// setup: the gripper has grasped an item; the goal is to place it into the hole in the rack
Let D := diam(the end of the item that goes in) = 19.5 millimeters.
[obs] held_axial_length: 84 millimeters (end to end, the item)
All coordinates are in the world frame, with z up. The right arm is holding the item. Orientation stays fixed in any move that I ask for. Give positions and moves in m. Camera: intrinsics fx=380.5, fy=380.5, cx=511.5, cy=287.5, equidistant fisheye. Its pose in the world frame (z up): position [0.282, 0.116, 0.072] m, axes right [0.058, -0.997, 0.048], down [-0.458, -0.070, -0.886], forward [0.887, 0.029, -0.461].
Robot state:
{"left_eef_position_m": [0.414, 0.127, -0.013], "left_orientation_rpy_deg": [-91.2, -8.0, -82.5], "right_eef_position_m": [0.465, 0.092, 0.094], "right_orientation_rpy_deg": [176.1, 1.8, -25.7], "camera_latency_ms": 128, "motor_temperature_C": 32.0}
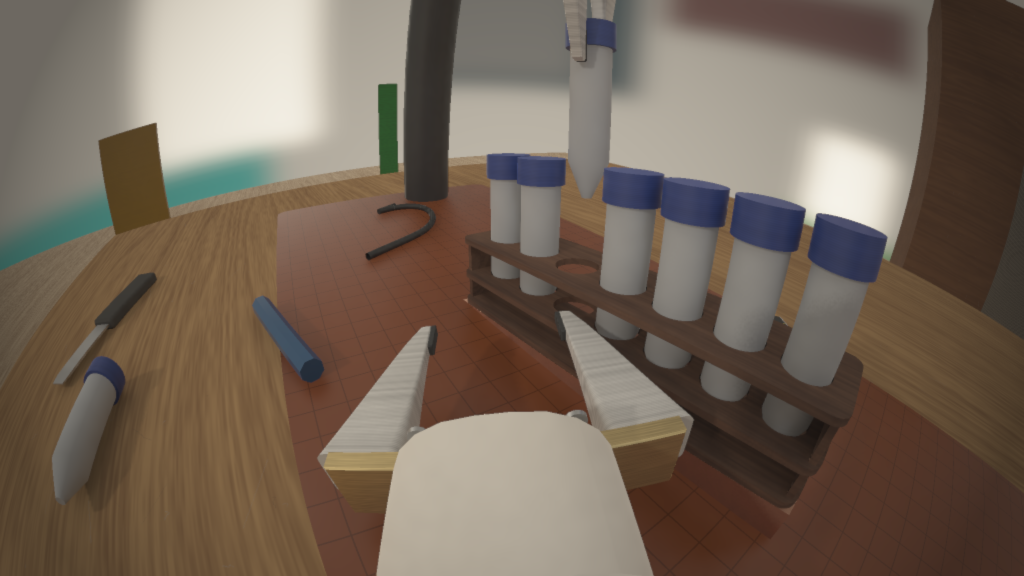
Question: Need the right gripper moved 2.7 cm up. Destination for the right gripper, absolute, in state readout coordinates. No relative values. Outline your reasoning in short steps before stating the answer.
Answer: Now at [0.465, 0.092, 0.094]
Move by [0.000, 0.000, 0.027]
x: 0.465 + 0.000 = 0.465
y: 0.092 + 0.000 = 0.092
z: 0.094 + 0.027 = 0.121
So: [0.465, 0.092, 0.121]
